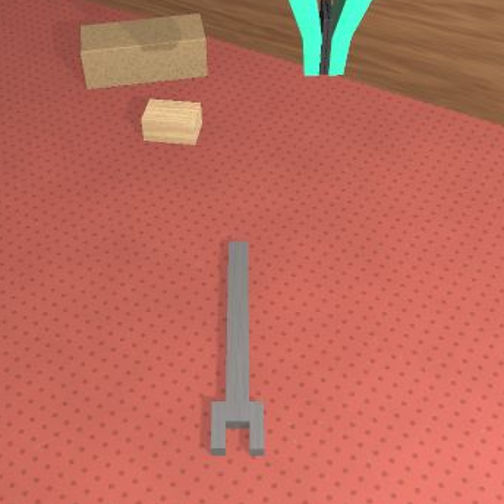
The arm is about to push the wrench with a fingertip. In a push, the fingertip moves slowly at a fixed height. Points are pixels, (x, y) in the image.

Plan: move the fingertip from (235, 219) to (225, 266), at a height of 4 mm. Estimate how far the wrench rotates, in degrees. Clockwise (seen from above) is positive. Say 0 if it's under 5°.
0
